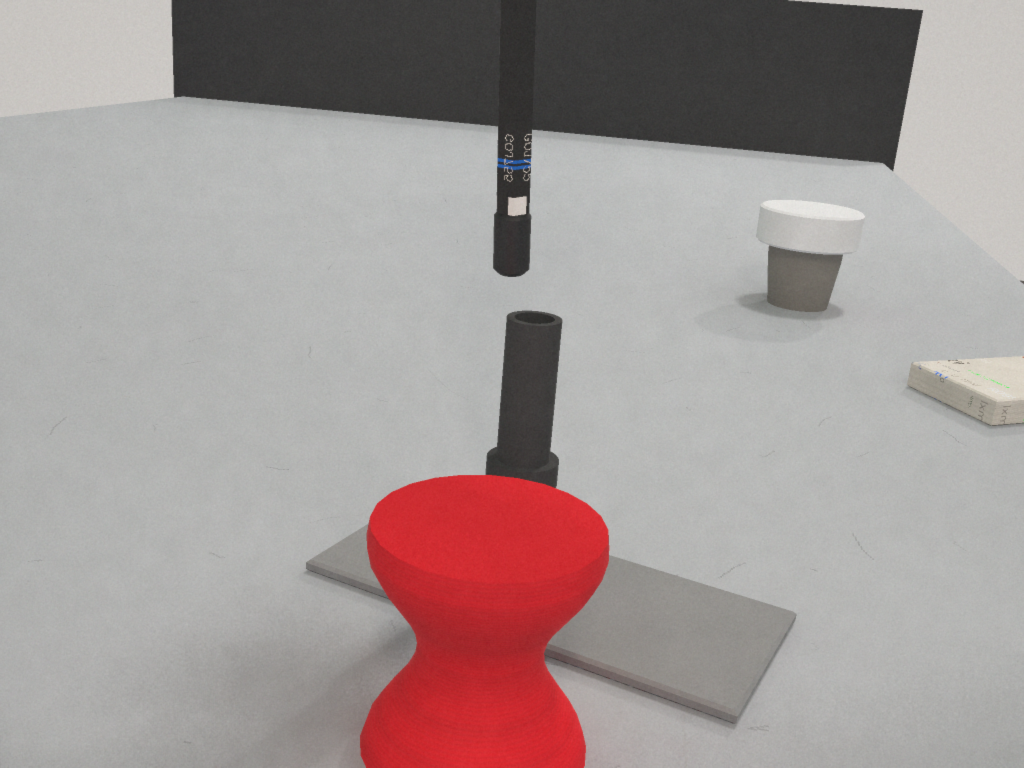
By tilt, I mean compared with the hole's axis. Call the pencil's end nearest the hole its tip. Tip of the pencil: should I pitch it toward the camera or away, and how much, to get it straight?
Toward, 7.2°
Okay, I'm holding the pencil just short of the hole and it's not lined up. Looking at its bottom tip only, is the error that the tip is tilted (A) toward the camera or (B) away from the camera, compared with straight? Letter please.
B
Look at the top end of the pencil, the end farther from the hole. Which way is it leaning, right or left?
Left
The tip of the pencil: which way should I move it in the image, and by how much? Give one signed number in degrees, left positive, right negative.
2.6°
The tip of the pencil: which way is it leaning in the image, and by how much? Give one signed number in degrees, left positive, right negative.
-2.6°
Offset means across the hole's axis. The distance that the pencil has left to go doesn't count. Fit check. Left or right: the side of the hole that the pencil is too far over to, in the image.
Left
